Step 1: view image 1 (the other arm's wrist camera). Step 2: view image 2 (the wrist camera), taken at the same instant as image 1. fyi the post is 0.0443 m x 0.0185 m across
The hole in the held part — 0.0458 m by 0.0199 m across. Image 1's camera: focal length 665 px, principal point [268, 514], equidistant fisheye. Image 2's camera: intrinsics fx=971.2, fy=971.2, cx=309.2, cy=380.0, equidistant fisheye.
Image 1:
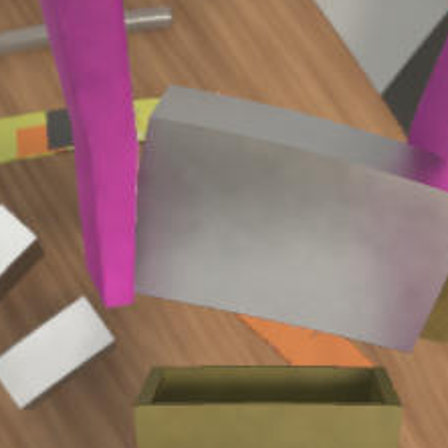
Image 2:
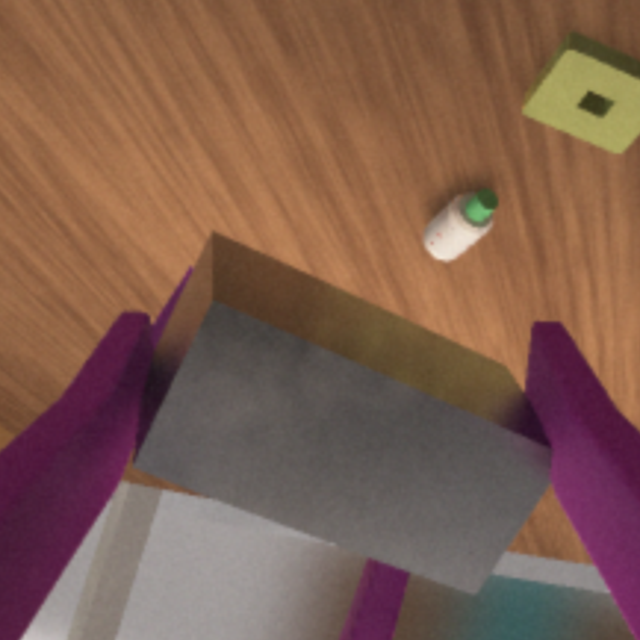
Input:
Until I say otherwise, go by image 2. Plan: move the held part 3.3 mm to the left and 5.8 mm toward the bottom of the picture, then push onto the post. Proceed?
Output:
No. Tilt the held part's rear end 6.0° to the left and 19.9° toward the top of the picture, pivoting on its leading end. Then make that move, and slide it straight on.

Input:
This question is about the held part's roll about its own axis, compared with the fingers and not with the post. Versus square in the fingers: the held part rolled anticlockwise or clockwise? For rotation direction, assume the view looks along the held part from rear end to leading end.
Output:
clockwise
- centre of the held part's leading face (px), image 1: [269, 287]
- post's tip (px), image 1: [268, 383]
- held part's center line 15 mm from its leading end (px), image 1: [292, 212]
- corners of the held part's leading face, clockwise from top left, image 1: [141, 232], [390, 288], [409, 354], [118, 291]
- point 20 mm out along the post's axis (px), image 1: [268, 272]
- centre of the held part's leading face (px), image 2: [329, 366]
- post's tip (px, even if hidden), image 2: [308, 395]
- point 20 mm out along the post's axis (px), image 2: [307, 408]
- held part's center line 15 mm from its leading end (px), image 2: [342, 411]
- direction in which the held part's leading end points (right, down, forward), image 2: [-0.10, -0.41, 0.91]
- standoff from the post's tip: 15.9 mm
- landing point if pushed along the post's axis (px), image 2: [328, 360]
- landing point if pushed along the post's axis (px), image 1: [269, 370]
